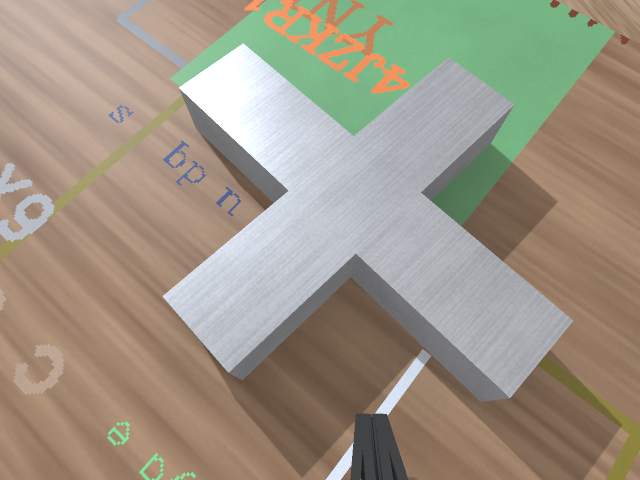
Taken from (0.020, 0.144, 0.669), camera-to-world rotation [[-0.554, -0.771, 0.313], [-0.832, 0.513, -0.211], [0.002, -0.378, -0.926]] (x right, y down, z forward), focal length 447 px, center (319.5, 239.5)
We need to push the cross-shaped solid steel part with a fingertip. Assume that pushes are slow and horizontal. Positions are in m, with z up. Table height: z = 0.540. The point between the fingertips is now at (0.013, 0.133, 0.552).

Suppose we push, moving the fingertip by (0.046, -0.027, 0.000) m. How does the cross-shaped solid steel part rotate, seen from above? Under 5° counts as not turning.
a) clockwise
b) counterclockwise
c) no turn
c

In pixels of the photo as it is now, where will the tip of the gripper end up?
(353, 223)

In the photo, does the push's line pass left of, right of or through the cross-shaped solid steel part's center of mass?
Through it
